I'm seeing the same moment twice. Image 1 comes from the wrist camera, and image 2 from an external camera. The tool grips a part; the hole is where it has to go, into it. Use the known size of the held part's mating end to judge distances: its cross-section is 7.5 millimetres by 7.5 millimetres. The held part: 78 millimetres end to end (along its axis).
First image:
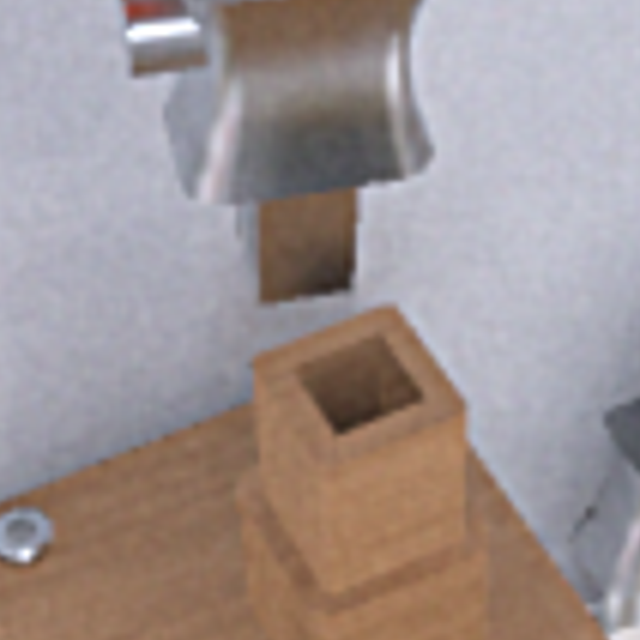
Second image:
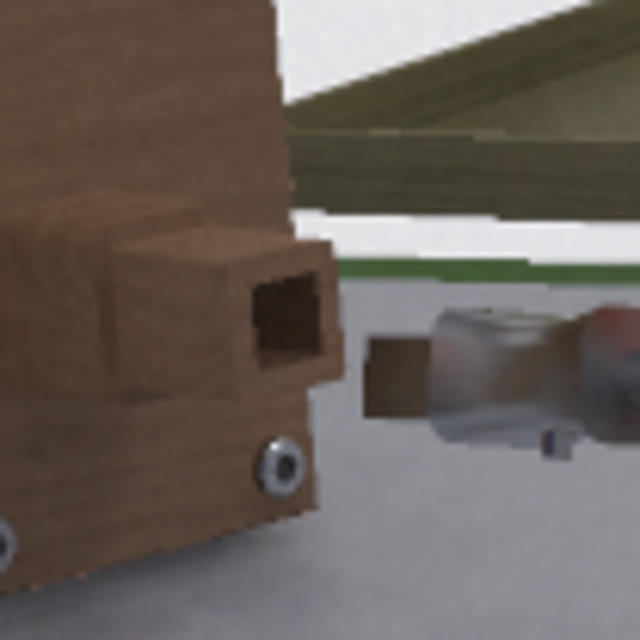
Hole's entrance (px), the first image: [358, 383]
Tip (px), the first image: [295, 262]
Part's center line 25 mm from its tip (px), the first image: [300, 34]
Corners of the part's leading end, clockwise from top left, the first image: [237, 232], [332, 218], [353, 293], [256, 308]
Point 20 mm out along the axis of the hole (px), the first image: [353, 204]
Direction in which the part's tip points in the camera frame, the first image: [-0.07, 0.63, 0.77]
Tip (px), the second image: [393, 379]
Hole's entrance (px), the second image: [287, 321]
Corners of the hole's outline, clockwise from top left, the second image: [250, 286], [316, 270], [323, 356], [257, 372]
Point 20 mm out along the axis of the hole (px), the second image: [436, 342]
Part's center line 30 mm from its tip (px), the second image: [619, 378]
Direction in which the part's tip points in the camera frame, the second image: [-0.72, -0.03, 0.70]
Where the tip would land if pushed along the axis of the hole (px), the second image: [314, 367]
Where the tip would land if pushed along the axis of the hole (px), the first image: [300, 355]
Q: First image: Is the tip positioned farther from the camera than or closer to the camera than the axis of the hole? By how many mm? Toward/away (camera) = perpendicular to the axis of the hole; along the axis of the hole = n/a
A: Farther, 3.2 mm
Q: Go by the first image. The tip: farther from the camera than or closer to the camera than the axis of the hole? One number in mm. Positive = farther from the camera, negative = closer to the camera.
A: 3.2
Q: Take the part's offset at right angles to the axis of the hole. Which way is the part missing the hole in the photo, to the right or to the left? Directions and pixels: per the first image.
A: It's missing it to the left.
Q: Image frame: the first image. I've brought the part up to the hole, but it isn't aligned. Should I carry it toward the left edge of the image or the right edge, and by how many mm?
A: The right edge, 4.5 mm
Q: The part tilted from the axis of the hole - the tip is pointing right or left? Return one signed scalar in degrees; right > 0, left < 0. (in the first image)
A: -3
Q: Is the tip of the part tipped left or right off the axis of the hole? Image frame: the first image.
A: Left
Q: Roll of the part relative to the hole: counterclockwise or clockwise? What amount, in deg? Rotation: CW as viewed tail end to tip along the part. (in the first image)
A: Clockwise, 15°
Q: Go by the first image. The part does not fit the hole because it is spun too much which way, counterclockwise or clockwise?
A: clockwise
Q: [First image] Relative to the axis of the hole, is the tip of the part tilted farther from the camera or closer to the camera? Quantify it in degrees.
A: Farther, 5°
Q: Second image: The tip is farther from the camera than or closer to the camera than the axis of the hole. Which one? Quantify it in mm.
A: Farther, 4.0 mm
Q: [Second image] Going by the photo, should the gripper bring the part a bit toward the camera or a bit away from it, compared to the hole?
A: A bit toward the camera, 4.0 mm.
